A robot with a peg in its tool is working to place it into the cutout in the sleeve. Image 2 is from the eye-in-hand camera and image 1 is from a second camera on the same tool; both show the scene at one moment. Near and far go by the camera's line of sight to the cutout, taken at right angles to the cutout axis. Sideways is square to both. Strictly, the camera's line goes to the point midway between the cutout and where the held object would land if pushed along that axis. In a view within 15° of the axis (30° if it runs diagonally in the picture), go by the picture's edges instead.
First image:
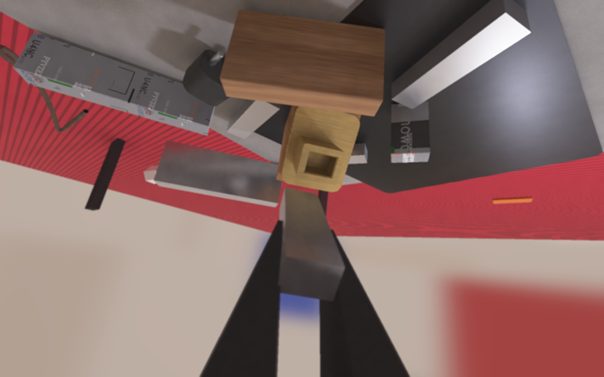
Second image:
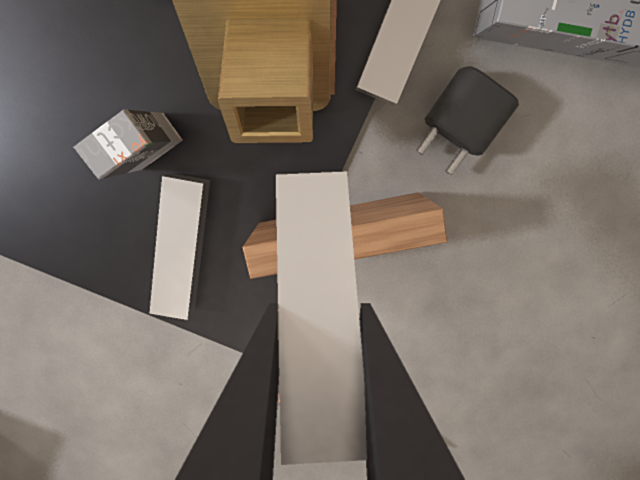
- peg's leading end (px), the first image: (298, 201)
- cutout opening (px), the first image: (320, 164)
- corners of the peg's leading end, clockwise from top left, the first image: (284, 187), (317, 194), (311, 215), (279, 208)
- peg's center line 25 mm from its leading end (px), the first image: (300, 217)
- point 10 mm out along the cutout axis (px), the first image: (323, 168)
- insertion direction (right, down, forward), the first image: [-0.11, -0.34, 0.93]
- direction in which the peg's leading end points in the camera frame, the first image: [-0.07, -0.31, 0.95]
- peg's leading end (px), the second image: (311, 185)
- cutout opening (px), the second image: (268, 121)
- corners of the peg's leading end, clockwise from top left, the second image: (275, 174), (346, 171), (344, 194), (280, 197)
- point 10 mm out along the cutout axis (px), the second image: (267, 143)
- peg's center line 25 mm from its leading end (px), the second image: (315, 259)
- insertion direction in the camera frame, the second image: [0.00, -0.92, 0.38]
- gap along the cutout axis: 39.1 mm
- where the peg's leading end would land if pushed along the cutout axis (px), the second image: (312, 88)
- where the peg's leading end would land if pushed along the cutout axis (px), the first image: (293, 182)
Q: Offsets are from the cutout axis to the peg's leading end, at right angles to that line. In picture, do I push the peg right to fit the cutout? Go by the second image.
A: No
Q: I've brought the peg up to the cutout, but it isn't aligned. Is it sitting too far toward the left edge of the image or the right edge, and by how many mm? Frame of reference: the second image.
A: The right edge, 15.9 mm
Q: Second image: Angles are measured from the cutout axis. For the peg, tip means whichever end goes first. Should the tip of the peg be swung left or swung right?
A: It should be swung right.
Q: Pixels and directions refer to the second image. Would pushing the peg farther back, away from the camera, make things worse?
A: No
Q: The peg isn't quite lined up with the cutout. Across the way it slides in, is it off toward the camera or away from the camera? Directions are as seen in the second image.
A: toward
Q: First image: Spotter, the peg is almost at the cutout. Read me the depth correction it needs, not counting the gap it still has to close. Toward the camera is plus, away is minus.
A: +4.0 mm
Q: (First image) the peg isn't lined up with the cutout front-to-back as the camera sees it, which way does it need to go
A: forward, toward the camera
